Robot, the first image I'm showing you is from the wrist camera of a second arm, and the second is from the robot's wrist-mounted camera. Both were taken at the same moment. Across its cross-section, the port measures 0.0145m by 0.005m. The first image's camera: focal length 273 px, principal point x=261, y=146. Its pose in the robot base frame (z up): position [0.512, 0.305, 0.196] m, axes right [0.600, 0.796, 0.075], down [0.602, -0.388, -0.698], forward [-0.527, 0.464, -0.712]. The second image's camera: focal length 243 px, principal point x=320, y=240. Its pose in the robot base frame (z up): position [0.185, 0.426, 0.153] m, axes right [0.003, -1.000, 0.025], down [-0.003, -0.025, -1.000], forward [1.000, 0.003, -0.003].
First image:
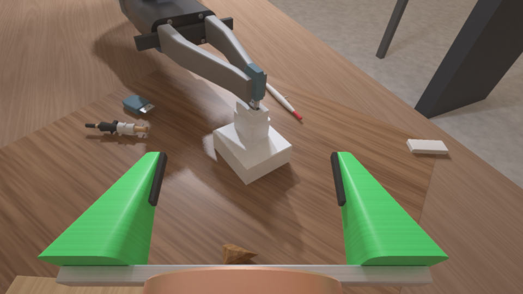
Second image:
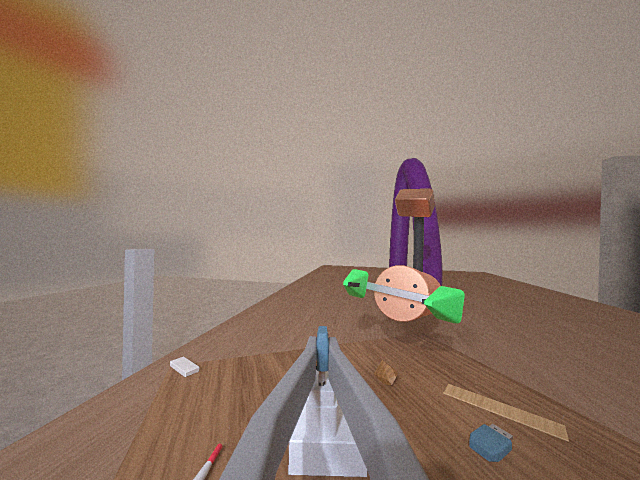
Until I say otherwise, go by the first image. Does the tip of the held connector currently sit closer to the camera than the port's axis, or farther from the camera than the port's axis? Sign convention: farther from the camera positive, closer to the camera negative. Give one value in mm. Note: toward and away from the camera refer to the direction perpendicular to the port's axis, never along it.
+0.2

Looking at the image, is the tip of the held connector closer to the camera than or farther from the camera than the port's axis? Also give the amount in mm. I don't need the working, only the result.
0.2 mm farther

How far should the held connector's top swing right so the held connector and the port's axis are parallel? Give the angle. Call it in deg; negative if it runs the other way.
-1

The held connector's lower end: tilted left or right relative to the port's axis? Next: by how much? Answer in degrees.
1° left

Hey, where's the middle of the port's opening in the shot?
x=252, y=105

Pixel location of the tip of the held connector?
x=252, y=103

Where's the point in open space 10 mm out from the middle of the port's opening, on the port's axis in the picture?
x=253, y=95

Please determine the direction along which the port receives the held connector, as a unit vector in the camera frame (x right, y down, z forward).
[-0.07, 0.70, 0.71]

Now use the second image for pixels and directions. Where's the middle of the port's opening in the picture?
x=321, y=379

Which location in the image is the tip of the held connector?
x=322, y=377

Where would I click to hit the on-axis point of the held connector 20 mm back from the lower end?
x=322, y=349

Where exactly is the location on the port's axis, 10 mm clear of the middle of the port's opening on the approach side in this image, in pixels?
x=322, y=365

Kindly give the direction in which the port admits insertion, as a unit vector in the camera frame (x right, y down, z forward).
[-0.03, 1.00, 0.00]

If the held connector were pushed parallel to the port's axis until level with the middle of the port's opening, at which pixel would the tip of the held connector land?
x=321, y=379

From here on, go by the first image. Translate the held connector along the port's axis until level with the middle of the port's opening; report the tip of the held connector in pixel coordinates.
x=252, y=105

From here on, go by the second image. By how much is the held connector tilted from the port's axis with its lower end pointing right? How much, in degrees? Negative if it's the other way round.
0
